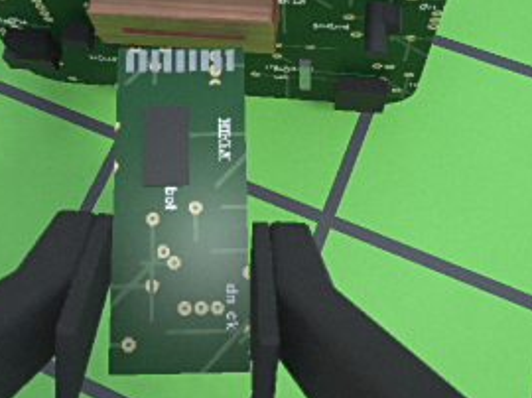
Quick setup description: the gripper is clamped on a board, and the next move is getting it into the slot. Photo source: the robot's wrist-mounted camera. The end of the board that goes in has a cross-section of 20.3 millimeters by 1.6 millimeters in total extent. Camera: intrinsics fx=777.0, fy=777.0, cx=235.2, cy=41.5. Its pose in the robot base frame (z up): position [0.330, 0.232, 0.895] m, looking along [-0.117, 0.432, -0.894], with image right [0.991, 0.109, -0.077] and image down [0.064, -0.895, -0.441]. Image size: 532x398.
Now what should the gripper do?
Swing the board's rear end 8.2° to the left and 6.5° toward the viewer, pivoting on its tip. Roll it 6.8° anticlockwise, as seen from its rear end. Then push it straight in.

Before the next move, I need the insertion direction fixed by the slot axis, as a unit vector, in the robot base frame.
[0.00, 1.00, 0.00]

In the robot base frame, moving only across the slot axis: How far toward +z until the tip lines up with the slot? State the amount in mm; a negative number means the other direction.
0

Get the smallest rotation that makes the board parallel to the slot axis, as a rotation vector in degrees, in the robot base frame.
[-8, 0, -7]

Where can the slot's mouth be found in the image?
(182,33)

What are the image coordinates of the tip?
(181,49)

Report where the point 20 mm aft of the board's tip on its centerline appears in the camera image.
(180,172)

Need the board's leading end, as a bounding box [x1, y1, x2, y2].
[118, 47, 243, 51]

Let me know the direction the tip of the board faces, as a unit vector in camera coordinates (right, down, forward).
[-0.02, -0.95, 0.31]

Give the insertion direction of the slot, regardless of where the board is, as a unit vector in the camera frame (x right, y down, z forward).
[0.11, -0.90, 0.43]

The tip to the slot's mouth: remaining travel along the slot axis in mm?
3 mm
